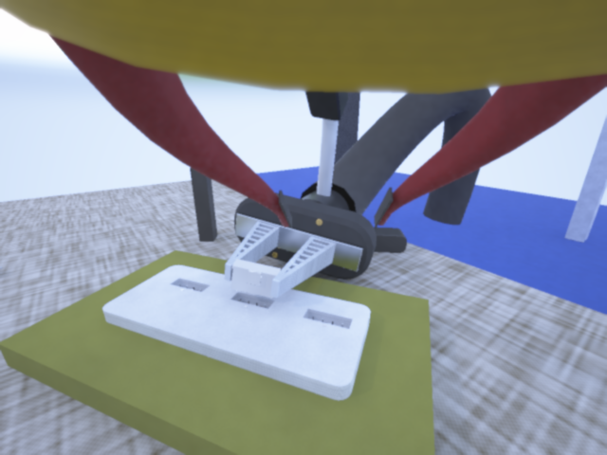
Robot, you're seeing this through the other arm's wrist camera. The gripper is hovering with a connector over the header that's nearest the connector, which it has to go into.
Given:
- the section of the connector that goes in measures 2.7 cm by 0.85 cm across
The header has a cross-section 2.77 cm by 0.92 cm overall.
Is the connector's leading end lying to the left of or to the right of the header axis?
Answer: Right
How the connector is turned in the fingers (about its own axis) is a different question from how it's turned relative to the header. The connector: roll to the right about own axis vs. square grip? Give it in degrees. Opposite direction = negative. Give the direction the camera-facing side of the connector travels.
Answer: 15
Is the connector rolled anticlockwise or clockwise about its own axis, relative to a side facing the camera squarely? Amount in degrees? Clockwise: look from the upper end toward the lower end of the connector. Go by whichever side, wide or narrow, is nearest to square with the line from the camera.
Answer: Clockwise, 9°
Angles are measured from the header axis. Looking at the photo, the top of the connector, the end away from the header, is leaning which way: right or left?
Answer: right
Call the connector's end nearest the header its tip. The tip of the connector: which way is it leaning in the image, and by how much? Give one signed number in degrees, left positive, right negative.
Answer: 11°
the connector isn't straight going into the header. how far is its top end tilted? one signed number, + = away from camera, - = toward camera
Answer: -4°
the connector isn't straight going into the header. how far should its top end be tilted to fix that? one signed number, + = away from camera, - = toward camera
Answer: +4°
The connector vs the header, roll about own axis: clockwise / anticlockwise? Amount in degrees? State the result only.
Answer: Anticlockwise, 17°
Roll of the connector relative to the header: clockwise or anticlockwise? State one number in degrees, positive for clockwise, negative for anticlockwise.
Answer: -17
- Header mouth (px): (252, 300)
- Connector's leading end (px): (253, 290)
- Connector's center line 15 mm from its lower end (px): (256, 270)
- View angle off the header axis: 56°
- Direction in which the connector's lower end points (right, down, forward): [-0.20, 0.91, 0.37]
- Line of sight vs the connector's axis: 54°
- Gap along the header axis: 7 mm
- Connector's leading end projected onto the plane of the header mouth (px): (253, 299)
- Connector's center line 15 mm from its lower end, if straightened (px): (251, 269)
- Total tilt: 12°
